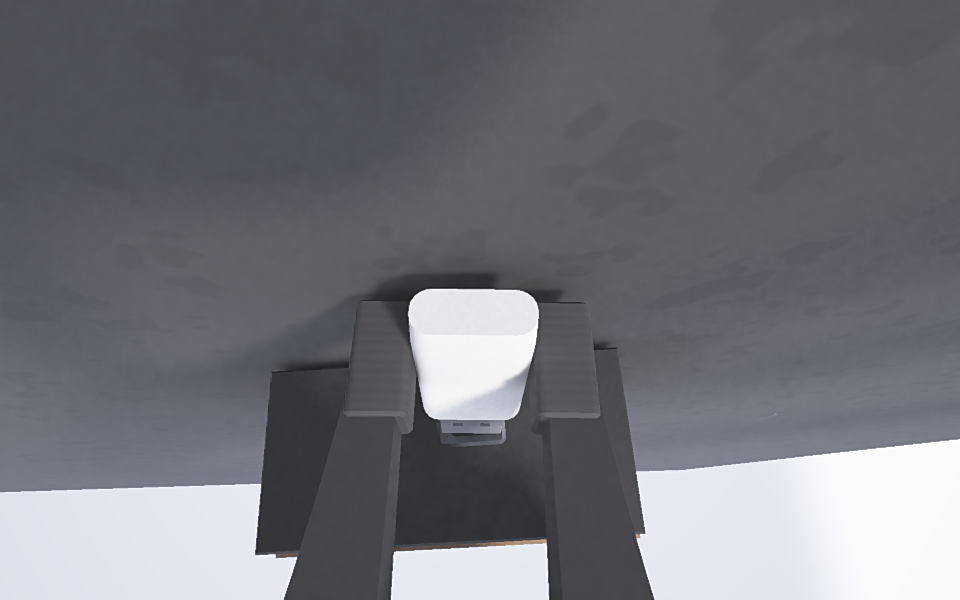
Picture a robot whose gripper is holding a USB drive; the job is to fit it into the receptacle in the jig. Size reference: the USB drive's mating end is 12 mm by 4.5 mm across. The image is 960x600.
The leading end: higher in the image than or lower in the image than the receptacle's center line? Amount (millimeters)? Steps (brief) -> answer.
Leading end at (471, 422), receptacle at (470, 429)
Gap along the axis ≈ 1.0 mm
Pushed straight in, it lands at (471, 423)
Its miss has a component of 5.8 px toward the top of the picture
Scale that way ≈ 4.94 px/mm
Offset = 5.8 / 4.94 = 1.2 mm
Answer: 1.2 mm higher
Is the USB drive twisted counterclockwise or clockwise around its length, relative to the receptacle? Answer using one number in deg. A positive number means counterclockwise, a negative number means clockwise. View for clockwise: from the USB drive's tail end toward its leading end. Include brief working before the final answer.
Across its leading end, its midline runs from (442, 422) to (500, 423)
Matched to the receptacle, that would run from (442, 424) to (500, 421)
So it's rolled about 3° clockwise
Answer: -3
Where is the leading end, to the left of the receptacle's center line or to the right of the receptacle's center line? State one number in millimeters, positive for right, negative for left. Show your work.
Leading end at (471, 422), receptacle at (470, 429)
Gap along the axis ≈ 1.0 mm
Pushed straight in, it lands at (471, 423)
Its miss has a component of 1.0 px right
Scale that way ≈ 4.84 px/mm
Offset = 1.0 / 4.84 = 0.2 mm
Answer: 0.2
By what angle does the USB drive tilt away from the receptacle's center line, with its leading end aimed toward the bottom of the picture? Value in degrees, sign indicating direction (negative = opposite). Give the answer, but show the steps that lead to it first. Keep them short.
Leading end at (471, 422)
30 mm back along its center line: (472, 361)
If it were straight, that would be at (454, 394)
The difference has a component of 34.2 px toward the top of the picture
At about 6.39 px/mm, that's 34.2 / 6.39 = 5.4 mm
Its tail end leans asin(5.4 / 30) = 10° that way, so its leading end points toward the bottom of the picture
Answer: 10
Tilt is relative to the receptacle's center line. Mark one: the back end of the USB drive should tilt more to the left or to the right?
left
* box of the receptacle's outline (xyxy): [439, 414, 502, 444]
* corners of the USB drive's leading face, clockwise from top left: (442, 411), (500, 412), (500, 433), (441, 433)
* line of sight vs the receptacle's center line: 9°
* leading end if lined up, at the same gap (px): (470, 428)
